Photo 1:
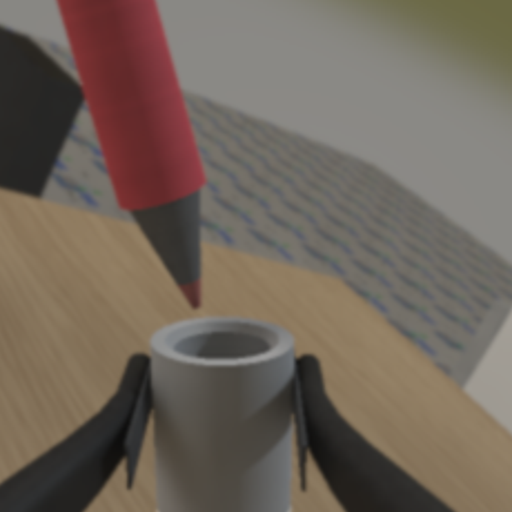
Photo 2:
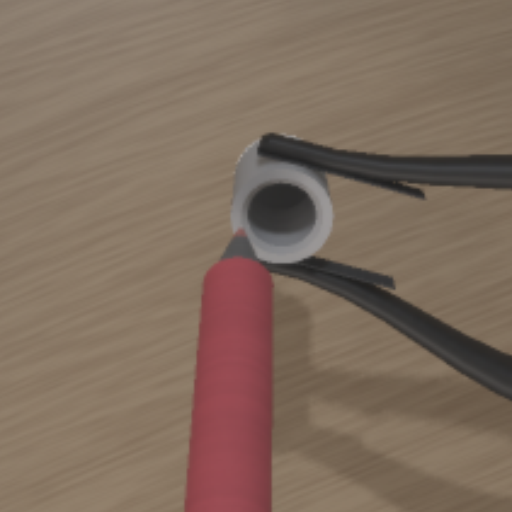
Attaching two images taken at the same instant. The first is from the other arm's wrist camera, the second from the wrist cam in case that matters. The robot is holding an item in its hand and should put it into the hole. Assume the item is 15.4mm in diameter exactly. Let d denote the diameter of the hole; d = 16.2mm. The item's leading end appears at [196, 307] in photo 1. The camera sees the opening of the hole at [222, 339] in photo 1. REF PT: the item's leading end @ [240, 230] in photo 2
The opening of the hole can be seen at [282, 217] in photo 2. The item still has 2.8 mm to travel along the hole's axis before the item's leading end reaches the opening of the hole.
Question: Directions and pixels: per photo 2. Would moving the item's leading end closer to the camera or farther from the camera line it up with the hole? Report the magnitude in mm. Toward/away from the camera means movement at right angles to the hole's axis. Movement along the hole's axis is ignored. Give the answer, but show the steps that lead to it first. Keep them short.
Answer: Photo 2: leading end at [240, 230], hole at [282, 217]
Photo 1: leading end at [196, 307], hole at [222, 339]
Let g be the gap along the axis, d the offset away from photo 2's camera, and s the offset to the right in photo 2
s ≈ -9.5 mm
In photo 2 it looks 2.7 mm out along the axis: 0.32 g + 0.94 d + 0.06 s = 2.7
In photo 1 it looks 5.6 mm out along the axis: 0.94 g - 0.07 d - 0.33 s = 5.6
Solving: g = 2.8 mm, d = 2.5 mm
Answer: 2.5 mm closer
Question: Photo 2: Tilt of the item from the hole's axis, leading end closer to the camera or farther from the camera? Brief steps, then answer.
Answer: If it were straight, the item would be seen about 20° from end-on
It's seen about 35° from end-on
Its tail end leans 35 - 20 = 15° farther from the camera, so its leading end points closer to the camera
Answer: Closer
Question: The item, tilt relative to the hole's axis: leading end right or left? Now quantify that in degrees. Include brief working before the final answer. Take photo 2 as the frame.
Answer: Leading end at [240, 230]
50 mm back along its center line: [234, 374]
If it were straight, that would be at [235, 317]
The difference has a component of 1.6 px left
At about 5.16 px/mm, that's 1.6 / 5.16 = 0.3 mm
Its tail end leans asin(0.3 / 50) = 0° that way
Answer: 0 degrees
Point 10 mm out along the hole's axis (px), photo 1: [222, 281]
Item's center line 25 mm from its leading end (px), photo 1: [156, 171]
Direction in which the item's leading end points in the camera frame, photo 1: [0.25, 0.89, 0.38]
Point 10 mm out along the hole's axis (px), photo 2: [282, 231]
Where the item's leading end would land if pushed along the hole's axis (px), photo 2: [241, 226]
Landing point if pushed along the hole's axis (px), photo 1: [196, 322]
